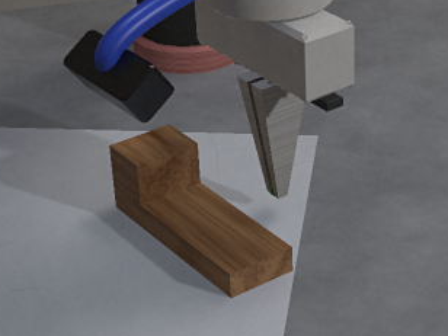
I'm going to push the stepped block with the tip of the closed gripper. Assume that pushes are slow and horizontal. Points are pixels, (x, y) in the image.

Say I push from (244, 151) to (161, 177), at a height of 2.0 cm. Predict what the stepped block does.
It slides, and turns counterclockwise by about 20° (seen from above).

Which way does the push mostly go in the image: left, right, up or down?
left
